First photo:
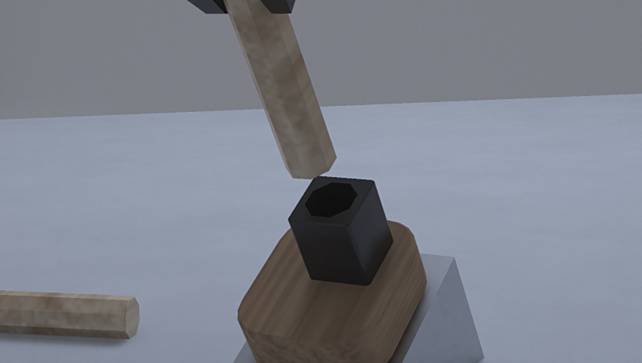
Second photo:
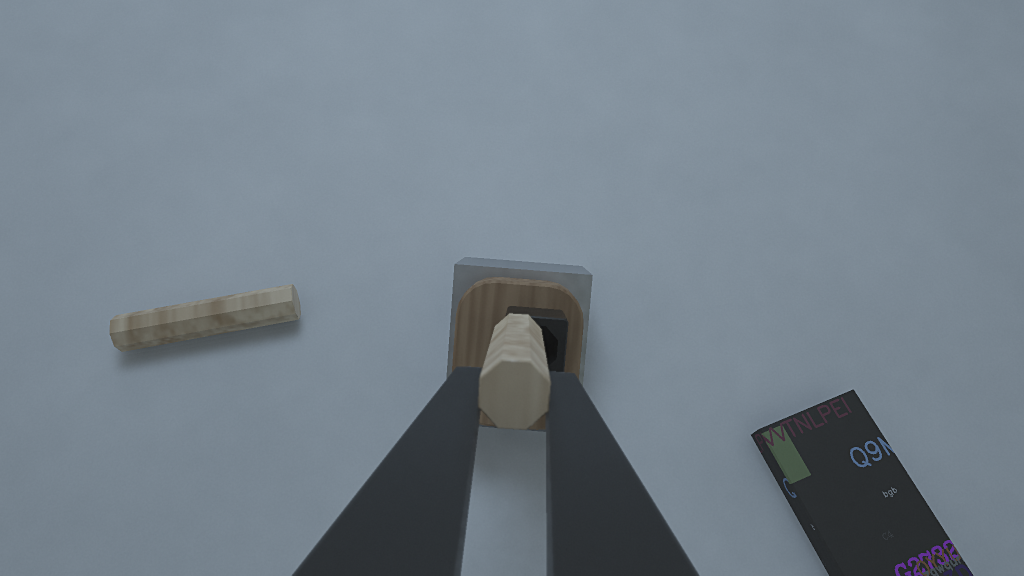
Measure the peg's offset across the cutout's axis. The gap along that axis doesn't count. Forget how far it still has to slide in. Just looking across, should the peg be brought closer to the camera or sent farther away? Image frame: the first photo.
closer
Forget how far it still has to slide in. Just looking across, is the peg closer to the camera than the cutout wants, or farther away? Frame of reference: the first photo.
farther away
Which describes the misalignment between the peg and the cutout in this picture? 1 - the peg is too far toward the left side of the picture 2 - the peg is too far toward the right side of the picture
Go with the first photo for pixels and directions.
1
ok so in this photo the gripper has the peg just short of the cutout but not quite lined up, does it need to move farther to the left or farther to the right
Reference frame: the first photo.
farther to the right
